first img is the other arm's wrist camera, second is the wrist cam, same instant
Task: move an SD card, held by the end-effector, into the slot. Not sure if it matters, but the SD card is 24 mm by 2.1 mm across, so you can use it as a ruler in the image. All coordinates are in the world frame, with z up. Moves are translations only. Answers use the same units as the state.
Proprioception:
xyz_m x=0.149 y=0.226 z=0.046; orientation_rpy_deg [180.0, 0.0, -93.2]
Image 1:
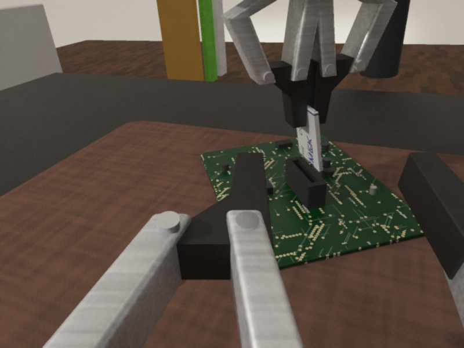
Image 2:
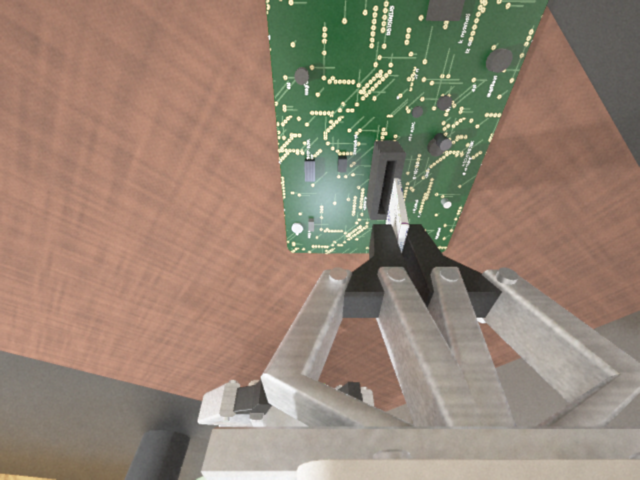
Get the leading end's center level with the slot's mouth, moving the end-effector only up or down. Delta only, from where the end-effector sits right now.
x=0.000 y=0.000 z=-0.007
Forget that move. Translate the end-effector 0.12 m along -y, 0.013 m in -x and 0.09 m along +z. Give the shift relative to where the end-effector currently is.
x=-0.013 y=-0.120 z=0.090
